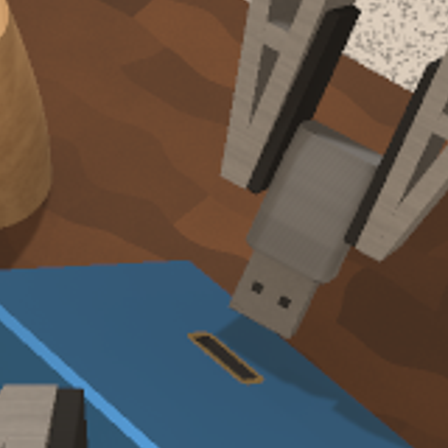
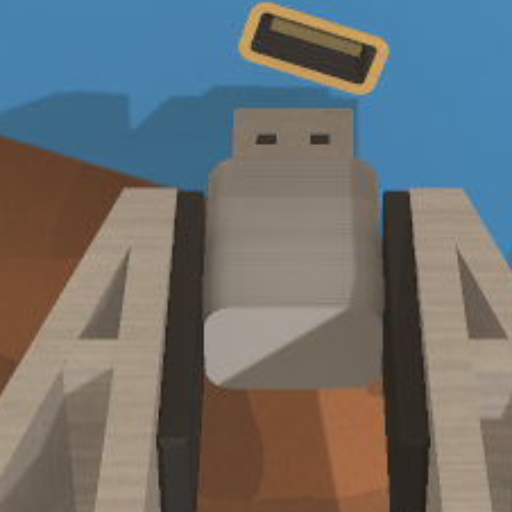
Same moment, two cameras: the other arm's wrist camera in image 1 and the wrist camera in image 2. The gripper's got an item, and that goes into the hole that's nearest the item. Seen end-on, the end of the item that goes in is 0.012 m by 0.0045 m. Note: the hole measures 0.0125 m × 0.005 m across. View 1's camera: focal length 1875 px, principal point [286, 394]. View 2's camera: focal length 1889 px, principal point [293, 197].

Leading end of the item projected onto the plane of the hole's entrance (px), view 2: [298, 86]
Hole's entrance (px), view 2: [313, 48]

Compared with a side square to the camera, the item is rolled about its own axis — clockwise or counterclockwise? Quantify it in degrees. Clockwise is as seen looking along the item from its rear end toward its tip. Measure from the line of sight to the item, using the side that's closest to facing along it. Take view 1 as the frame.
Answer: Clockwise, 11°

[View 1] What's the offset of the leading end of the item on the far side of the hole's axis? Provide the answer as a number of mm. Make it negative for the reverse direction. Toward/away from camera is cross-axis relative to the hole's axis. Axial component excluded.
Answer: 4.3
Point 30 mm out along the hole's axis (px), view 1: [307, 211]
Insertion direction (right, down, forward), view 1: [-0.46, 0.80, 0.39]

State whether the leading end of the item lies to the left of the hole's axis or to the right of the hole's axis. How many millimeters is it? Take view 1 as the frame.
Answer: Right, 2.3 mm

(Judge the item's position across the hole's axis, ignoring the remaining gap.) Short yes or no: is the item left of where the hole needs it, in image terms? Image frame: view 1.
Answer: No
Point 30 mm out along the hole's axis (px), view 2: [291, 218]

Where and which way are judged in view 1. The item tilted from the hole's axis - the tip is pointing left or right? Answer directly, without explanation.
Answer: Right

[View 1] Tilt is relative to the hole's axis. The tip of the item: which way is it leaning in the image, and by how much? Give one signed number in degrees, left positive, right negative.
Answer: -4°
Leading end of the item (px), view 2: [293, 125]
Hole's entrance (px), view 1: [225, 357]
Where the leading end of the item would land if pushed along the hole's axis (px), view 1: [241, 355]
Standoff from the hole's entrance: 7.5 mm
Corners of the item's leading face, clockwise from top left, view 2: [233, 107], [353, 107], [352, 143], [234, 143]
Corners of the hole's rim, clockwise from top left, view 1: [192, 337], [209, 335], [259, 378], [242, 380]
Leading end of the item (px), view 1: [261, 320]

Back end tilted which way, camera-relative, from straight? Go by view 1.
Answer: Away from the camera.

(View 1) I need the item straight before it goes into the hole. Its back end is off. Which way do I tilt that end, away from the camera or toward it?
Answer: Toward the camera.
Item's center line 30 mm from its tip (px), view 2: [293, 316]

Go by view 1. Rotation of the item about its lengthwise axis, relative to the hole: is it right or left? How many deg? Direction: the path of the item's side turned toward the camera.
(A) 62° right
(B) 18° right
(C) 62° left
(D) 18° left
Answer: B

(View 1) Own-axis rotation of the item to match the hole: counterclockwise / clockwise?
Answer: Clockwise
